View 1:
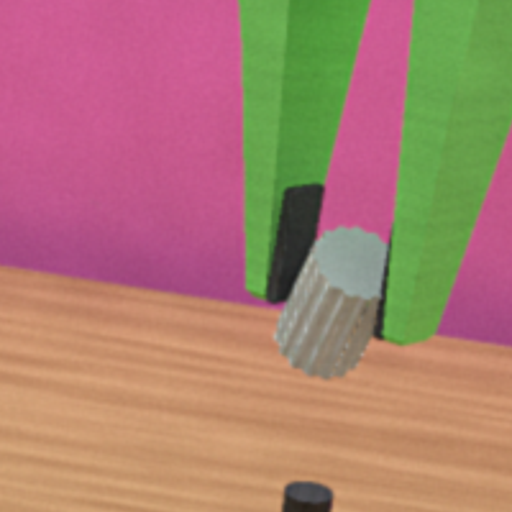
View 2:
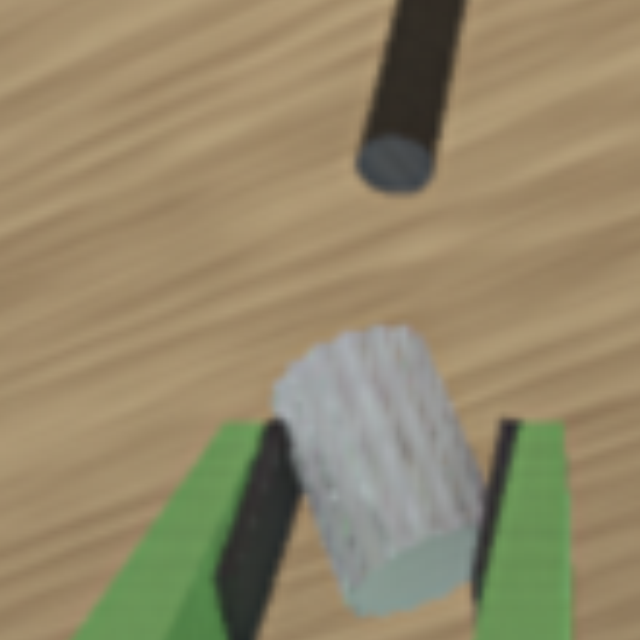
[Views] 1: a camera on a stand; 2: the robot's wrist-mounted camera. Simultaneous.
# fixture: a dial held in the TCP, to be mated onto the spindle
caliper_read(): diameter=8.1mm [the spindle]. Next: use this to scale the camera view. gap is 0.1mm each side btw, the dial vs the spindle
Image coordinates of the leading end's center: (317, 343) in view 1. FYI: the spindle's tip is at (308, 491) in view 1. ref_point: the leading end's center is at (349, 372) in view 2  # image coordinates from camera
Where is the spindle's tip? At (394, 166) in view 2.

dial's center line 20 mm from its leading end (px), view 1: (356, 264)
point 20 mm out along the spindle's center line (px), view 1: (322, 376)
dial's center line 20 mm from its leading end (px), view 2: (427, 565)
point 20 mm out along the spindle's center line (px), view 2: (363, 309)
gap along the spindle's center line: 26 mm
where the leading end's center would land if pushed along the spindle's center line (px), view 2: (391, 179)
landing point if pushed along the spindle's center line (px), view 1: (299, 493)

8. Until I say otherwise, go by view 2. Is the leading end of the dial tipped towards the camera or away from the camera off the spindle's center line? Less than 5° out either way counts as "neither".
towards

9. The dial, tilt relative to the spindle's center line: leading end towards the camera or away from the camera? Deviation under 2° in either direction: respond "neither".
towards

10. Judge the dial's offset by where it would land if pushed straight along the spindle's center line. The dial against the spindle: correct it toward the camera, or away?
toward the camera
